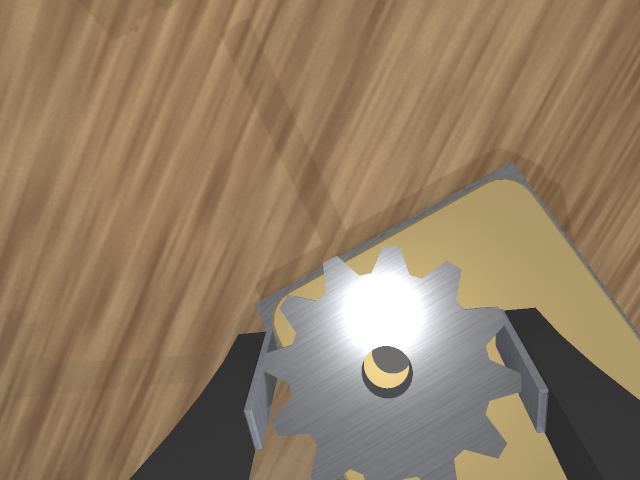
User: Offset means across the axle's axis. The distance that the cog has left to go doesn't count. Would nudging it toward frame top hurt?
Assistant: No

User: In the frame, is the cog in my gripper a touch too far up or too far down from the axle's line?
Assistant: down

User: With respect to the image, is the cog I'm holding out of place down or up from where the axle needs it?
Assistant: down

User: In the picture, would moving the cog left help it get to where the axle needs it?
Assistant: No

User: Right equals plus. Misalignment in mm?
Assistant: -1.4 mm

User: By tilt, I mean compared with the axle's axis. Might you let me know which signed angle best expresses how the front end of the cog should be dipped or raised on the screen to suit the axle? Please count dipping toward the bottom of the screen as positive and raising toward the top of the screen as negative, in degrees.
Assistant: +5°

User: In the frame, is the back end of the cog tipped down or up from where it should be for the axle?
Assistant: down
